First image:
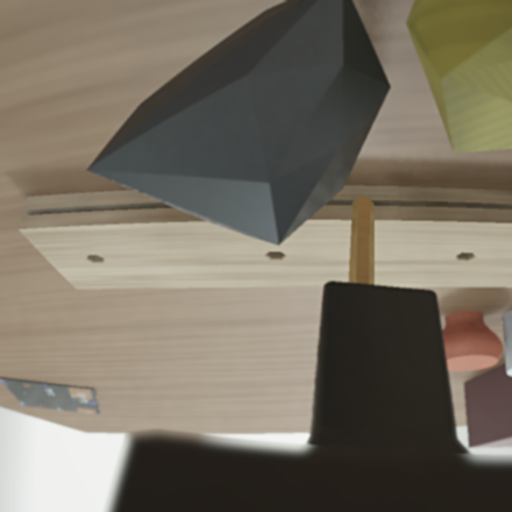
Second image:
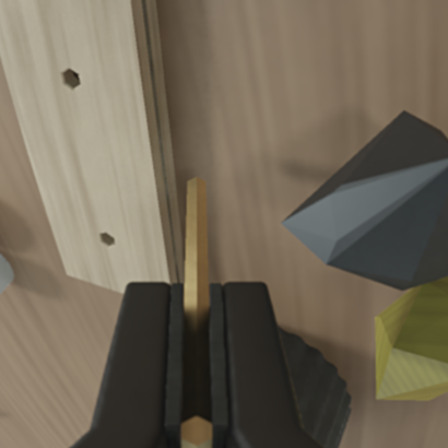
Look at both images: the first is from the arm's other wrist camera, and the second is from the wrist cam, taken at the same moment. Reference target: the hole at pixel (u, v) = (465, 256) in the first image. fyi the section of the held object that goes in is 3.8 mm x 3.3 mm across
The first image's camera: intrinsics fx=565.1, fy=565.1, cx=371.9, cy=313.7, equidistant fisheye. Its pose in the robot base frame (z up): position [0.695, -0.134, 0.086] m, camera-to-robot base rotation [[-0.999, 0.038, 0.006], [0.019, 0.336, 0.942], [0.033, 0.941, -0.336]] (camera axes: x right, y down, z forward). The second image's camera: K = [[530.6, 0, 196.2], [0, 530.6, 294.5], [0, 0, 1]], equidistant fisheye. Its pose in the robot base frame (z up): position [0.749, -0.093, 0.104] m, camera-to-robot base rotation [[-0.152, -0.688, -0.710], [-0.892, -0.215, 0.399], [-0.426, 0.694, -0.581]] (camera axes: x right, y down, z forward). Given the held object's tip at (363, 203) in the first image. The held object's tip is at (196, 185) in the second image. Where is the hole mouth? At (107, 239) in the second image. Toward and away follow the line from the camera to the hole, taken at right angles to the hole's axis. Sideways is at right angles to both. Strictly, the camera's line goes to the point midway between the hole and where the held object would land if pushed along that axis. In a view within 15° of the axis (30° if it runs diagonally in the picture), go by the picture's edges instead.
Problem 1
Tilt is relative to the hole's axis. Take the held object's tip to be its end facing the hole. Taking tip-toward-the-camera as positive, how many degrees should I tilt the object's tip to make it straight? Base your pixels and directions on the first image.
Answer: 26 degrees

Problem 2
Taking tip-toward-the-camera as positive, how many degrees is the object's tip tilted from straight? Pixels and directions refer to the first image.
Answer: -26 degrees

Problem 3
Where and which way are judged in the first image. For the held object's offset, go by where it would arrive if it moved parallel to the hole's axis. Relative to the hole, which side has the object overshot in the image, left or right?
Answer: Left

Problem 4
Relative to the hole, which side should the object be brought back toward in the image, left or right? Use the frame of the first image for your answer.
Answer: Right

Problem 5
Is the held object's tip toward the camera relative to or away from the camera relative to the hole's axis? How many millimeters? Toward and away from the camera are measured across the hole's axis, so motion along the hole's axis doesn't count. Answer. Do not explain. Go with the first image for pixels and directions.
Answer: toward, 29.9 mm

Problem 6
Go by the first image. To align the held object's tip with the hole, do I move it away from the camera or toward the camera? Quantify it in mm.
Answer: away, 29.9 mm

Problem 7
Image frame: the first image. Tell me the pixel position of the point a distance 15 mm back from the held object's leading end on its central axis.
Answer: (362, 259)

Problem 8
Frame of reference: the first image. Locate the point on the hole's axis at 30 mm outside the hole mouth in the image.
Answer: (478, 393)

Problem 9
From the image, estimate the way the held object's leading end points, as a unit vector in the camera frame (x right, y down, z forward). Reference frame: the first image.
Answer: [0.00, -0.70, 0.71]

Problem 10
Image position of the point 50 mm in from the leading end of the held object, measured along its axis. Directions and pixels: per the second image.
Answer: (196, 435)

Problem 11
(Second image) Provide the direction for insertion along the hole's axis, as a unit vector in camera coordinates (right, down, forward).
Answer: [0.43, -0.69, 0.58]

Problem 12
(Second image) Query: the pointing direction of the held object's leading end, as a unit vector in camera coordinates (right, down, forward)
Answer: [0.00, -0.70, 0.71]

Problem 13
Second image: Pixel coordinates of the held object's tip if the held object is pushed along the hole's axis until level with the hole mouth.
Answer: (202, 177)

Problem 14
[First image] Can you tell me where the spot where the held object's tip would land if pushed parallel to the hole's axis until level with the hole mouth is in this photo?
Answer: (362, 190)
